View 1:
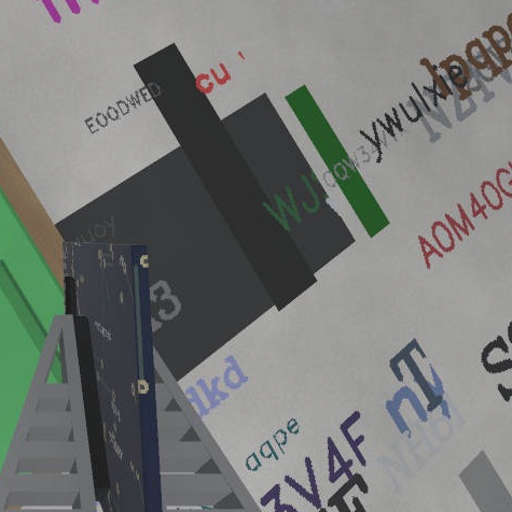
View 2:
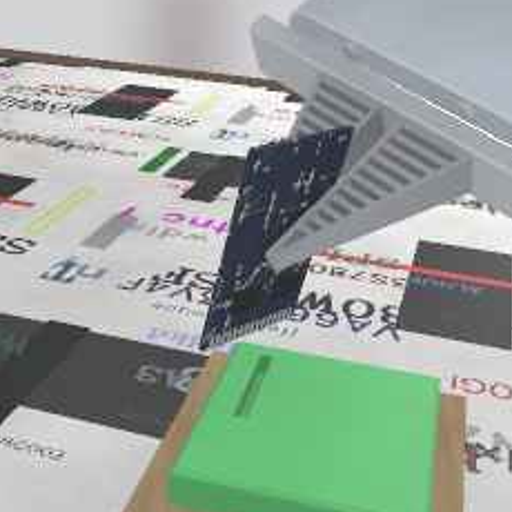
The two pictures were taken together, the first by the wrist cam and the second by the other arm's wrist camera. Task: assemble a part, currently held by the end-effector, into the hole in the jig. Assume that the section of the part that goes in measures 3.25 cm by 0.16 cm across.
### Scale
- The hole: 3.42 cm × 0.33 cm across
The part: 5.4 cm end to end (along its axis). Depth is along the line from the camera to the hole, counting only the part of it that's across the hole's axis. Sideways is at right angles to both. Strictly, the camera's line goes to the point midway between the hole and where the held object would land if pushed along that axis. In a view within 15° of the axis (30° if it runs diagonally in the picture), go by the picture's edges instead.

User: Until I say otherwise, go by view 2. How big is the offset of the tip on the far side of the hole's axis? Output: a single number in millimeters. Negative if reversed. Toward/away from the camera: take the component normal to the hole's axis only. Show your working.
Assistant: View 2: tip at (247, 332), hole at (254, 383)
View 1: tip at (68, 328), hole at (37, 331)
Let g be the gap along the axis, d the offset away from view 2's camera, and s the offset to the right in view 2
s ≈ -3.3 mm
In view 2 it looks 12.8 mm out along the axis: 0.87 g + 0.5 d = 12.8
In view 1 it looks 4.9 mm out along the axis: 0.33 g + 0.9 d - 0.27 s = 4.9
Solving: g = 15.4 mm, d = -1.2 mm
Final answer: -1.2

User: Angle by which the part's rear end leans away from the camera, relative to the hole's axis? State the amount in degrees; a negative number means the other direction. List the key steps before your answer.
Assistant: If it were straight, the part would be seen about 63° from end-on
It's seen about 55° from end-on
Its rear end leans 63 - 55 = 8° closer to the camera, so its tip points farther from the camera
Final answer: -8

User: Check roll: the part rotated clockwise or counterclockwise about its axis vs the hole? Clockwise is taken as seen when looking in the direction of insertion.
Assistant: Clockwise

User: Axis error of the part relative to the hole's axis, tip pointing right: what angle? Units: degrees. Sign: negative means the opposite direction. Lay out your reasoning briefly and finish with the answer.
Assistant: Tip at (247, 332)
50 mm back along its center line: (299, 154)
If it were straight, that would be at (267, 137)
The difference has a component of 33.1 px right
At about 4.49 px/mm, that's 33.1 / 4.49 = 7.4 mm
Its rear end leans asin(7.4 / 50) = 9° that way, so its tip points left
Final answer: -9

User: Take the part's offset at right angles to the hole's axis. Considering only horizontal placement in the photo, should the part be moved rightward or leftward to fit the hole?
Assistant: It should be moved rightward.

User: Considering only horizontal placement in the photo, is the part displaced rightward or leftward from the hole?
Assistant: It's displaced leftward.

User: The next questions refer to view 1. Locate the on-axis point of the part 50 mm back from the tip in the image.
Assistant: (137, 411)

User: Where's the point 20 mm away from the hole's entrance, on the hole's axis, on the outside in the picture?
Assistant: (69, 351)

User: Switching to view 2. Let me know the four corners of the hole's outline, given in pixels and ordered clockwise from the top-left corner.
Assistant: (261, 353), (272, 355), (246, 417), (233, 414)

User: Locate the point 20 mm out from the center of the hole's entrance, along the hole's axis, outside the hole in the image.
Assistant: (262, 315)

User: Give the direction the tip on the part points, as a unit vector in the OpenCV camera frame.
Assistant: [-0.17, 0.75, 0.64]

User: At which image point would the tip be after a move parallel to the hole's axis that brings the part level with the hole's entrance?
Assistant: (241, 384)

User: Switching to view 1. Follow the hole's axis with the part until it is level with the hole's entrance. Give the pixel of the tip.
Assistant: (44, 316)
